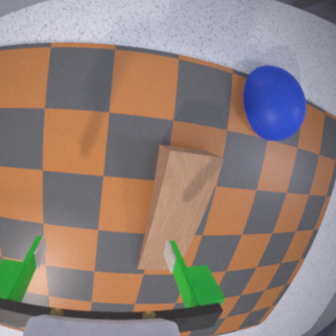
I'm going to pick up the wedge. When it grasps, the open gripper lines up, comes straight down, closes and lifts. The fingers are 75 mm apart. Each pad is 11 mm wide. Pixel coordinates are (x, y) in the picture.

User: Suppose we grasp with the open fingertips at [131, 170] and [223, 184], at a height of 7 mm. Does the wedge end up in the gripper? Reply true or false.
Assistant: true
